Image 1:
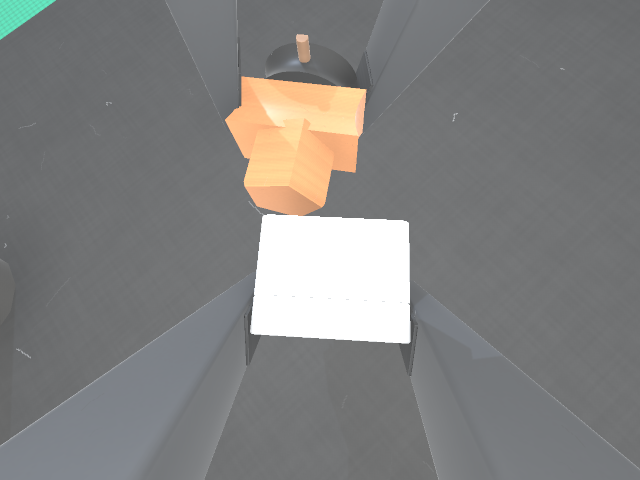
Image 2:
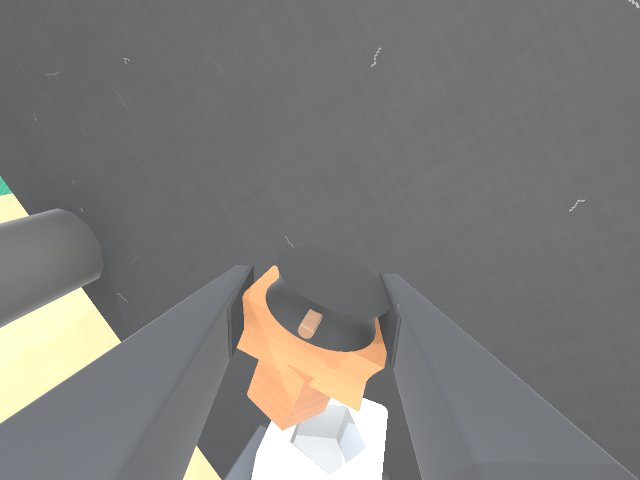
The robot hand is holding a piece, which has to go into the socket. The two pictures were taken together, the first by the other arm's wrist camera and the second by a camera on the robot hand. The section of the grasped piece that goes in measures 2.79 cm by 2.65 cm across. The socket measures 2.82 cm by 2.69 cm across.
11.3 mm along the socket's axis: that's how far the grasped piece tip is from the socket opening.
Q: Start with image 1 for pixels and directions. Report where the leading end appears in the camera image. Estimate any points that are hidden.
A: (282, 201)
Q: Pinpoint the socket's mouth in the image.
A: (334, 237)
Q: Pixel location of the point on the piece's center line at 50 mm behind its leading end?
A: (309, 84)
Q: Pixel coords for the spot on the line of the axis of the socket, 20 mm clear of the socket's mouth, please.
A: (336, 182)
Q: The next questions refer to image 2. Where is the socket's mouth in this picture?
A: (328, 430)
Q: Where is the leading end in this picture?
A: (286, 394)
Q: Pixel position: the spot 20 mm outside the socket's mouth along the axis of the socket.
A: (340, 392)
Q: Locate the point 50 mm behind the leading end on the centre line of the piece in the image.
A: (332, 283)
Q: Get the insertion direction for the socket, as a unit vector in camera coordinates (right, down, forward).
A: [-0.20, 0.89, 0.41]
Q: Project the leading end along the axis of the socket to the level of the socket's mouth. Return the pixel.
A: (281, 415)
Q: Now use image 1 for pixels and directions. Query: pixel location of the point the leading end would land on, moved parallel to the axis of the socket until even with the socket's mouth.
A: (279, 233)
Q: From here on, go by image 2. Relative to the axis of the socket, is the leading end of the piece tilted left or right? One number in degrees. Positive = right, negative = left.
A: -7
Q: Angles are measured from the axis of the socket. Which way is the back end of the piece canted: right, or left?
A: It's canted right.
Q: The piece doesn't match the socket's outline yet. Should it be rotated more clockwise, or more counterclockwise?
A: It should be rotated more counterclockwise.
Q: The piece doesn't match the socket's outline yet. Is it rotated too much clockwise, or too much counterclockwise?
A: It's rotated too much clockwise.
